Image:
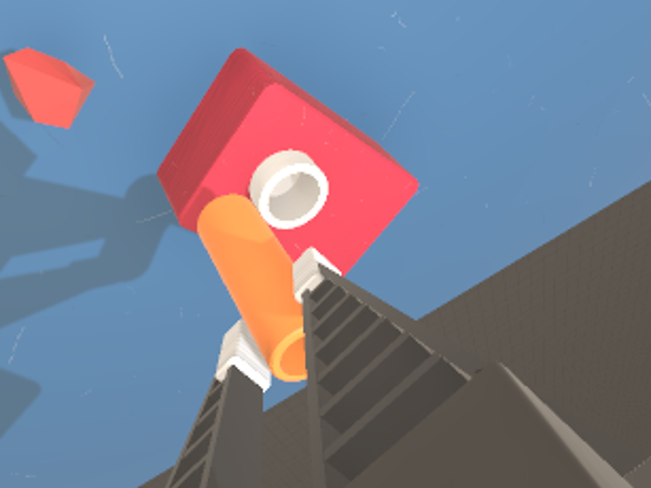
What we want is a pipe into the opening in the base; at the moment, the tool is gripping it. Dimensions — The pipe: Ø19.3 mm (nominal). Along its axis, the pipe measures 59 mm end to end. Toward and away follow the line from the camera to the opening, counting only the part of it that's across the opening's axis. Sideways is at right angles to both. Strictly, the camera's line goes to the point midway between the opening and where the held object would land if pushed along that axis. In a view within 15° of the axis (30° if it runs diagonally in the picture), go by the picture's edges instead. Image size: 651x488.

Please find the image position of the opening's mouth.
[294, 197]

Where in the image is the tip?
[227, 221]

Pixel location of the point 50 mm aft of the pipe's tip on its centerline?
[292, 329]

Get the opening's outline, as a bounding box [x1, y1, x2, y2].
[267, 172, 319, 221]

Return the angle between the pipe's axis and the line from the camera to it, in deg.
39 deg

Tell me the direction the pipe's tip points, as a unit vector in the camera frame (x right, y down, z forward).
[-0.39, -0.63, 0.67]

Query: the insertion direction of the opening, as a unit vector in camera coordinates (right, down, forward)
[-0.38, -0.65, 0.66]

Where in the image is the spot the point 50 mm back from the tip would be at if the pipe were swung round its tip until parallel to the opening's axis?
[290, 332]

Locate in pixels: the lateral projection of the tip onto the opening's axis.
[311, 220]

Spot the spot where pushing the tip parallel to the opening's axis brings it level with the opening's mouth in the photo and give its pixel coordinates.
[213, 197]

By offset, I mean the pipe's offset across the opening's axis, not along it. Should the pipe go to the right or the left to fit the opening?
It should go to the right.

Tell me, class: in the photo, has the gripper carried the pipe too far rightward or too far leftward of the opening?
It has carried it too far leftward.

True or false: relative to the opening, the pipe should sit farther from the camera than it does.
True
